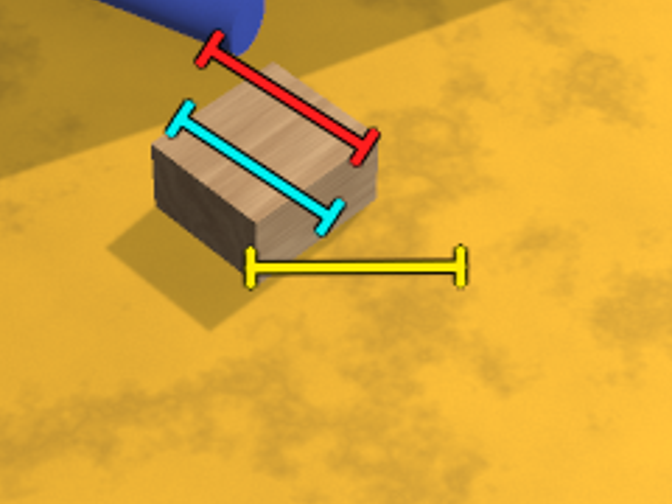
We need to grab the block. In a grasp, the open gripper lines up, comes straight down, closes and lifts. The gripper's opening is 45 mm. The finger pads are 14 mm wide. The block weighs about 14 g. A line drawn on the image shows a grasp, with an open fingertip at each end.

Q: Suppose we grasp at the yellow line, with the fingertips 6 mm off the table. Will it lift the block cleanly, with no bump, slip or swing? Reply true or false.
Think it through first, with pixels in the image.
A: Open fingertips: [250, 267] and [460, 266]
Way in: a finger hits the block at [248, 218].
Answer: false
